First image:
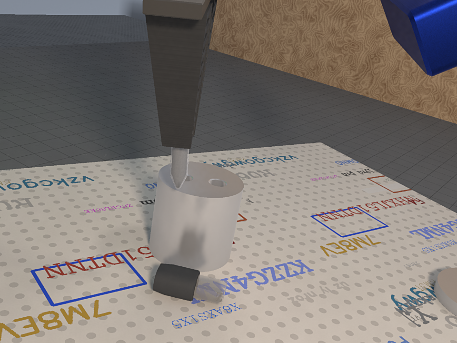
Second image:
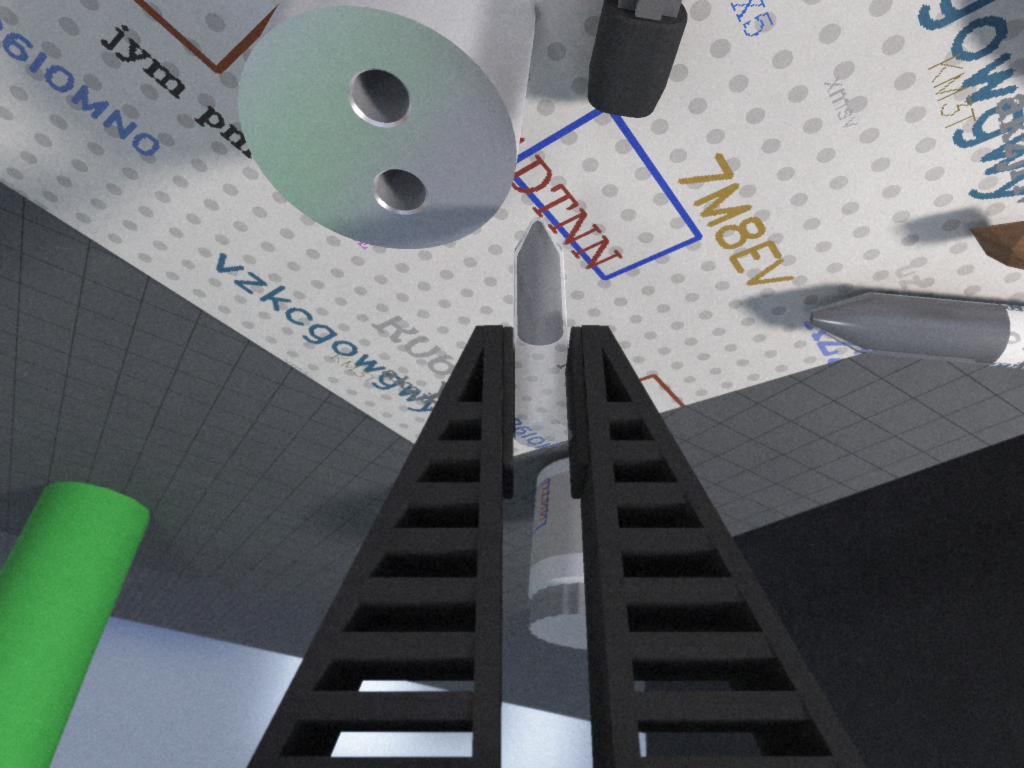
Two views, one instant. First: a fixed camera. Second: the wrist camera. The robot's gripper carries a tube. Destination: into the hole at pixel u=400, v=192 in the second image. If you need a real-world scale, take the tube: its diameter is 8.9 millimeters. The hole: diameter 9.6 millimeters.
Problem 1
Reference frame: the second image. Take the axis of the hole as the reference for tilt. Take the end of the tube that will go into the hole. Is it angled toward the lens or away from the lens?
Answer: Toward the lens
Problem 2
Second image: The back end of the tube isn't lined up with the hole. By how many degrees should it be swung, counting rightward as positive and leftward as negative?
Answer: -6°
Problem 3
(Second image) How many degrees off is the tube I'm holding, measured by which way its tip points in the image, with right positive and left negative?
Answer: -6°
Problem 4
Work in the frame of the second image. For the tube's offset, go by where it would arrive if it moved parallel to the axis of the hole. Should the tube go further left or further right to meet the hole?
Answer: left
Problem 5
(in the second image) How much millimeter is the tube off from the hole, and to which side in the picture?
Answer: 25.9 mm to the right
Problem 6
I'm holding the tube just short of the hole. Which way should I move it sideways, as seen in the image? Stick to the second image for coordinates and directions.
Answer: Left.
